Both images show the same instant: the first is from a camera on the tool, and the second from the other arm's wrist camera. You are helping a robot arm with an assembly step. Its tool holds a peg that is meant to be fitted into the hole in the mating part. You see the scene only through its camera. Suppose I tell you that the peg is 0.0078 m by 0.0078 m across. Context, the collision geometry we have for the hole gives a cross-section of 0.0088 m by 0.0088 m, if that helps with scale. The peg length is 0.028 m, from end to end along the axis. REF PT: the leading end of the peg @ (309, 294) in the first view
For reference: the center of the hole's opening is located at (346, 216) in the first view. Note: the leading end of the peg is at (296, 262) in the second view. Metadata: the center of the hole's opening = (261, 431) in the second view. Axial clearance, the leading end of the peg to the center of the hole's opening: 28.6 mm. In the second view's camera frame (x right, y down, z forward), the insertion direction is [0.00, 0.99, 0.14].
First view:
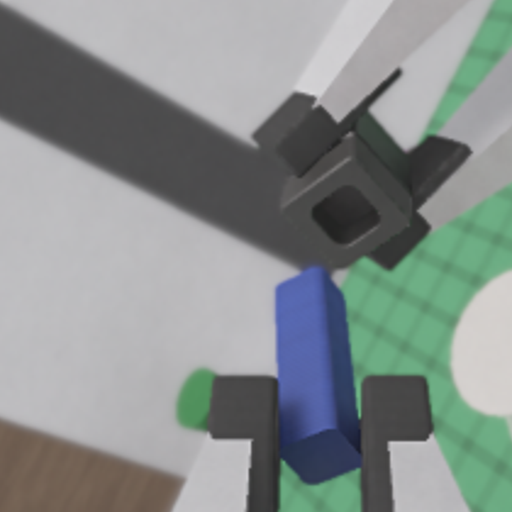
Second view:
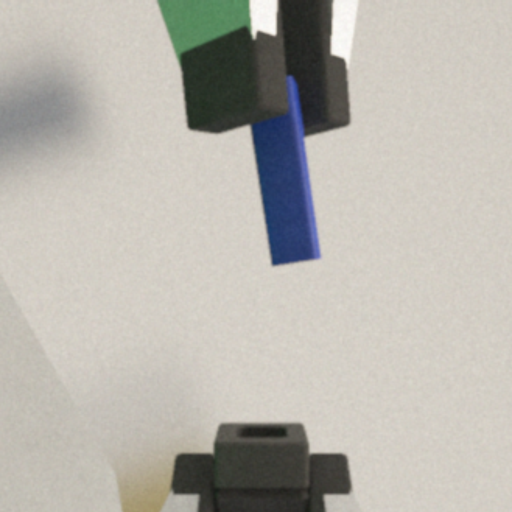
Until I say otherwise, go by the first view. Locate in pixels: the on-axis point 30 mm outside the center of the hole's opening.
(337, 329)
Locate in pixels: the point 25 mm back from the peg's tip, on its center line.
(320, 436)
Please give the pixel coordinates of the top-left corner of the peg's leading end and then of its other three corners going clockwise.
(269, 287), (320, 263), (349, 301), (299, 324)
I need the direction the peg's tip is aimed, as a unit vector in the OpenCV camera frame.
[-0.03, -0.61, 0.79]
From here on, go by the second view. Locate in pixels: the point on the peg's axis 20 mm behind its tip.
(278, 138)
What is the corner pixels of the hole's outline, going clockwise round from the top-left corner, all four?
(236, 425), (286, 425), (288, 437), (234, 437)
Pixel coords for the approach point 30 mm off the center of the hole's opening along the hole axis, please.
(261, 254)
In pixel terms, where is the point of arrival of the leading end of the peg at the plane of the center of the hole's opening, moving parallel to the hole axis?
(295, 431)
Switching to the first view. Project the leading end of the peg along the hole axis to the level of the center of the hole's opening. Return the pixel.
(322, 191)
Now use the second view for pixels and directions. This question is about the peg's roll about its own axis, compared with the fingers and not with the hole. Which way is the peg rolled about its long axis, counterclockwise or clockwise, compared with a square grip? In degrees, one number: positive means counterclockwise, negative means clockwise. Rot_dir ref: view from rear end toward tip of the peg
29
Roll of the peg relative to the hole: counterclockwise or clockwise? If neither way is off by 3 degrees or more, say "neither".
Clockwise
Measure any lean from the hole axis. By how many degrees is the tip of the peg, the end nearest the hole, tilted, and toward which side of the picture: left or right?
9° to the right
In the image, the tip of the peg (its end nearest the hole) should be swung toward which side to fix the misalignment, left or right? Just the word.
left
